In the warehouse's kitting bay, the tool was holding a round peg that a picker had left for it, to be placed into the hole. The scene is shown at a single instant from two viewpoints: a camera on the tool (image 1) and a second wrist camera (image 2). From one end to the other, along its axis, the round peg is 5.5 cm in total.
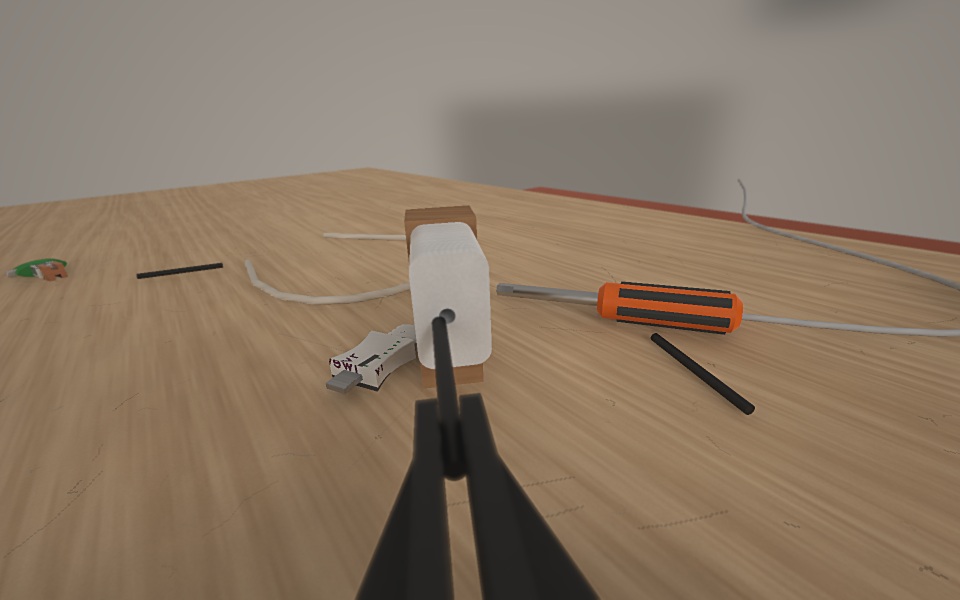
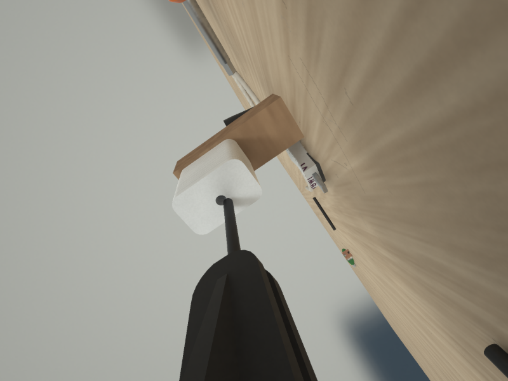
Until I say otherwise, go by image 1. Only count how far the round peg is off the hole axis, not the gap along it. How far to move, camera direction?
2 mm toward the camera.
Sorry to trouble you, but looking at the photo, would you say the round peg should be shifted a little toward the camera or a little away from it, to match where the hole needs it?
toward
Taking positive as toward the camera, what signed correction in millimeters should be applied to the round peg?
+2 mm
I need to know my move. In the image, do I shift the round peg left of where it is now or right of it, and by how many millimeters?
Right of it, 3 mm
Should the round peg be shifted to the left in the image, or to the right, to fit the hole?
It should be shifted to the right.
